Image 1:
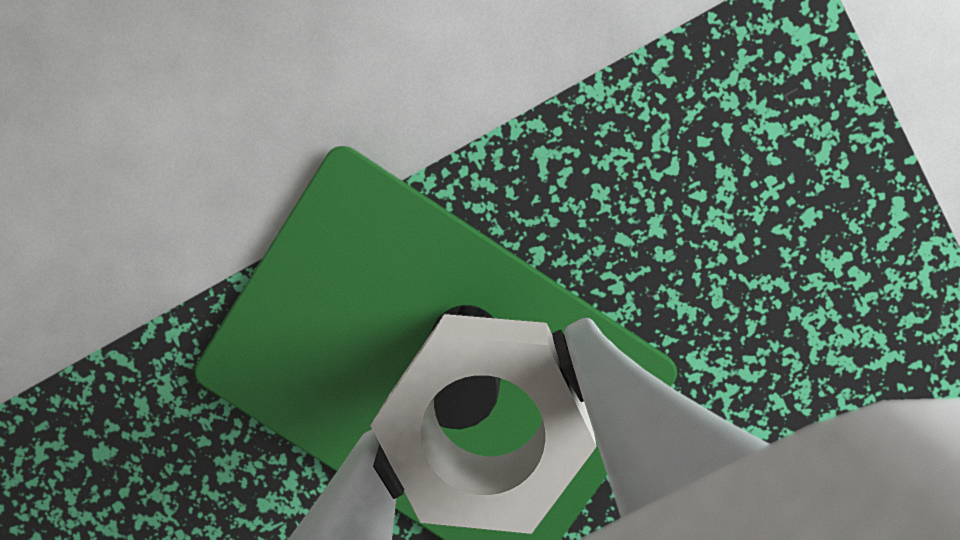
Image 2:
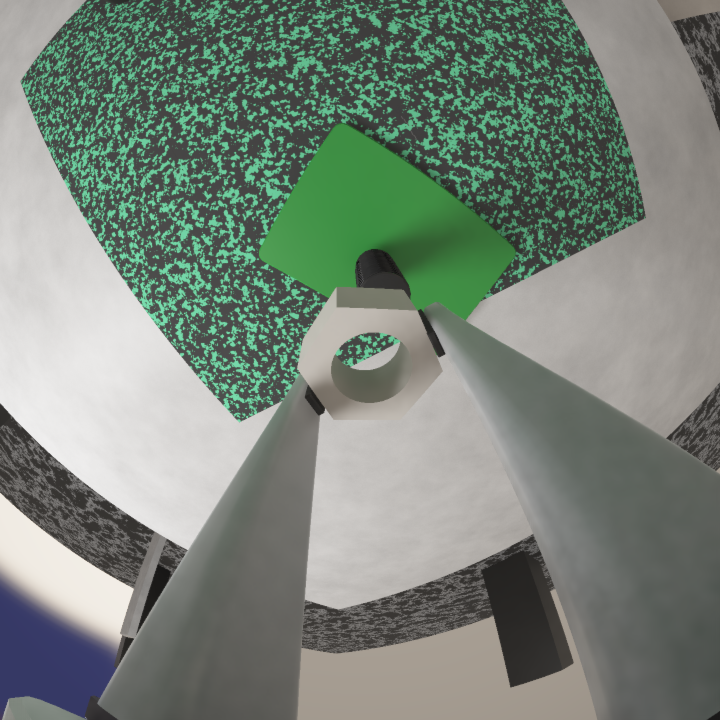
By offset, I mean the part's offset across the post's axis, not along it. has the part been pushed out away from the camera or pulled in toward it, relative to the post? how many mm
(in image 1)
pulled in toward the camera, 6.7 mm
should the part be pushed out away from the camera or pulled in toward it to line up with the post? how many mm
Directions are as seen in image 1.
pushed out away from the camera, 6.7 mm
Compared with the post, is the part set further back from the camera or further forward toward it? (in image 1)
Further forward
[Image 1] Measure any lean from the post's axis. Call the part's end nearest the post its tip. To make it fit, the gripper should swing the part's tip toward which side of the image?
Left
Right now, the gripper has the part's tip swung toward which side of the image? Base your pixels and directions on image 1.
Right
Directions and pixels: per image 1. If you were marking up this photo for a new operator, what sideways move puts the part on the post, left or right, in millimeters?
Left, 8.7 mm
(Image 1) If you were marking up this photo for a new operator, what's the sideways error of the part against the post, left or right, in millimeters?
Right, 8.7 mm
